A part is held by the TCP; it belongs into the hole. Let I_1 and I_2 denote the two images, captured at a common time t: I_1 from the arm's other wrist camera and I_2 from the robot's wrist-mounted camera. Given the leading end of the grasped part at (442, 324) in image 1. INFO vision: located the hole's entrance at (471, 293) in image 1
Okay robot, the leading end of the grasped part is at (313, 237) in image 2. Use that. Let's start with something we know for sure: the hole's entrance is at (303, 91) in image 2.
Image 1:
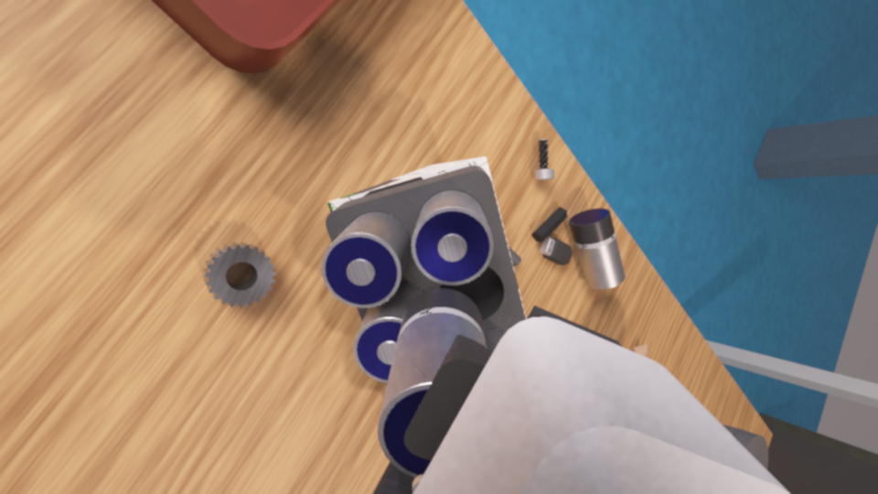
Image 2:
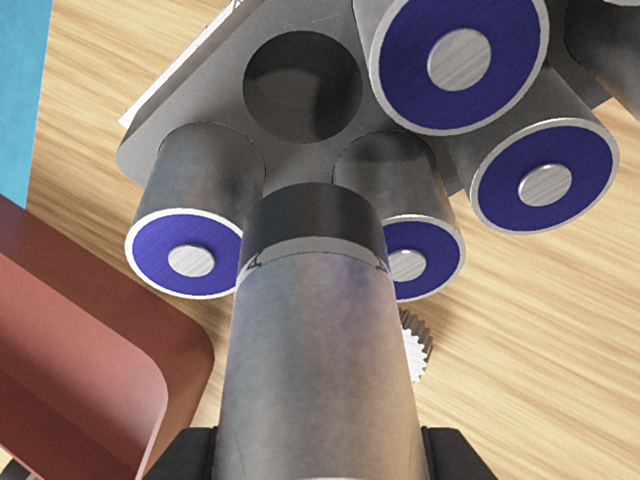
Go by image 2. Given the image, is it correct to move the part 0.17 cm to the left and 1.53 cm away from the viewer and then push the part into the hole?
Not yet. That move goes the wrong way. Move the part 0.17 cm to the left and 1.53 cm toward the viewer. Then push it straight in.

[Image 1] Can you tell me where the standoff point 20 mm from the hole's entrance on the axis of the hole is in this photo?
(474, 310)

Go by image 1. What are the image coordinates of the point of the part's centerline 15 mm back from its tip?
(441, 344)

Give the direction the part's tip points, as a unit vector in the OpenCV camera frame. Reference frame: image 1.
[0.02, -0.30, 0.95]

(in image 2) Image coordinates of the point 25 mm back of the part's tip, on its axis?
(315, 323)

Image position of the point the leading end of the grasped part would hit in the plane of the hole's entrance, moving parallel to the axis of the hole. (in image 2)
(310, 139)

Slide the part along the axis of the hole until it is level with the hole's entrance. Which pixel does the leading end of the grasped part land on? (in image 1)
(443, 284)

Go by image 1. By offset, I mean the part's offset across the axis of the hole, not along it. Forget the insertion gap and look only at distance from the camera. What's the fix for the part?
Move it away from the camera.

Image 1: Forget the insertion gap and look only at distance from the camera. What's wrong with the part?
Too close to the camera.
